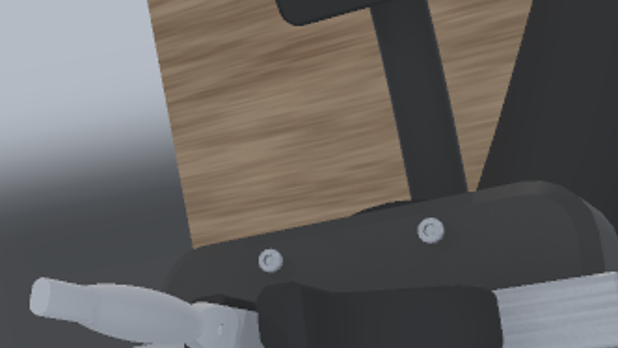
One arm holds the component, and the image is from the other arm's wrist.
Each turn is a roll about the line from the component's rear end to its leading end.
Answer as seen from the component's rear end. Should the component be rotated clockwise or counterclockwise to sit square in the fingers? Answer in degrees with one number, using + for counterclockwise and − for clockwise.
-17
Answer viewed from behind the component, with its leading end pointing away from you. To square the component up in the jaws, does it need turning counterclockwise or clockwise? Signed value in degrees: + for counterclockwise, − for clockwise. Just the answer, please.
-17
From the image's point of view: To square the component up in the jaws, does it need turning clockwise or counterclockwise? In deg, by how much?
17° counterclockwise
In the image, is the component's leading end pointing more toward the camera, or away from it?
toward
